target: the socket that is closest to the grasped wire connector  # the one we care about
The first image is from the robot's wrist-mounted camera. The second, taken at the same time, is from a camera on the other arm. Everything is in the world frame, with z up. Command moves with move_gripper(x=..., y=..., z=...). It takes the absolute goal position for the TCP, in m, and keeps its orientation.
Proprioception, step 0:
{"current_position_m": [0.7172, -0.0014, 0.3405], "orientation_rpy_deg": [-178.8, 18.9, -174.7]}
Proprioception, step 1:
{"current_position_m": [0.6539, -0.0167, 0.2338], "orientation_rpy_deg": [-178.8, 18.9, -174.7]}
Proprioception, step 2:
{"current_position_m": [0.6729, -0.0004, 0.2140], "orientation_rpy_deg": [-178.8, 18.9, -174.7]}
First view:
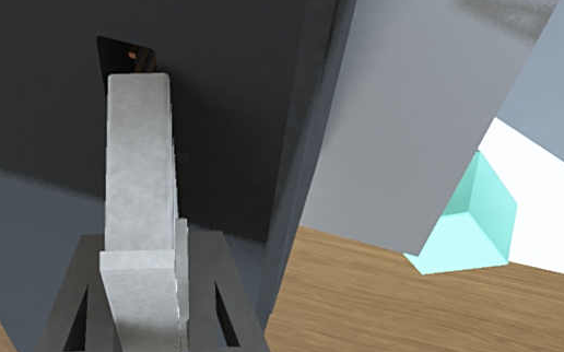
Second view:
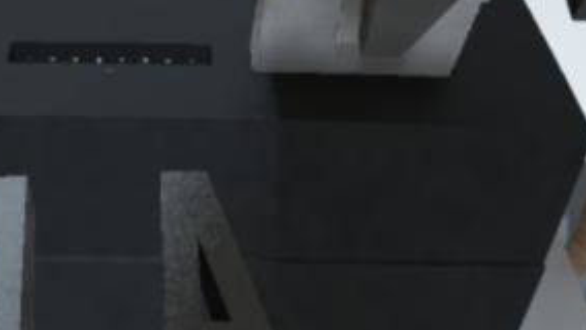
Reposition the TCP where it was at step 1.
move_gripper(x=0.6539, y=-0.0167, z=0.2338)
